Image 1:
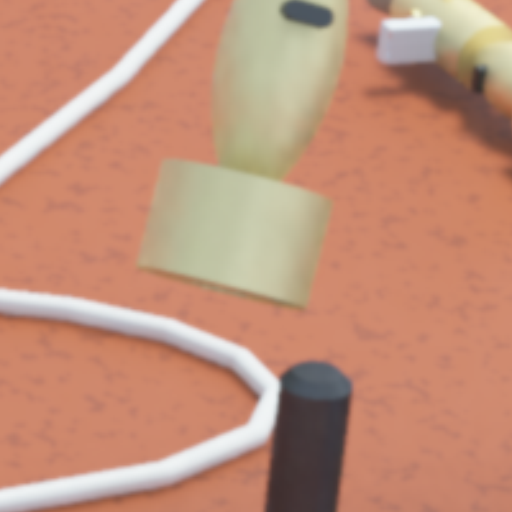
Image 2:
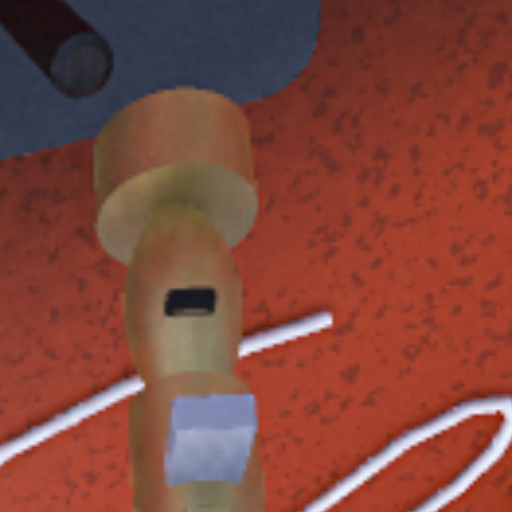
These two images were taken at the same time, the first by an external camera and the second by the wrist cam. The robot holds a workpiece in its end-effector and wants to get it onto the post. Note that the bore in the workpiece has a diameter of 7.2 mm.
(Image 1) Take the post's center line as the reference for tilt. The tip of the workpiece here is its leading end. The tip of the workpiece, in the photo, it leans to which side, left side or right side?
left

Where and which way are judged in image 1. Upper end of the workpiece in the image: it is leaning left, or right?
right

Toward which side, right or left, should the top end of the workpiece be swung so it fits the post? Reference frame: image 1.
left

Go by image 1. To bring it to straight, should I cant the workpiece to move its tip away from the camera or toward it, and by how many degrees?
Tip away from the camera, 27°

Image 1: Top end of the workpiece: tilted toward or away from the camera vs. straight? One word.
away

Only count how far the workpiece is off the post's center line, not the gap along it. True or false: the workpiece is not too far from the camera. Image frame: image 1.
False

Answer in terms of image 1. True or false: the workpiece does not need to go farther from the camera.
True

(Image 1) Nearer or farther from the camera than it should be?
farther

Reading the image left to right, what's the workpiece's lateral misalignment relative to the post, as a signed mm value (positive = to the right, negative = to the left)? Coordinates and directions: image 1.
-9.4 mm
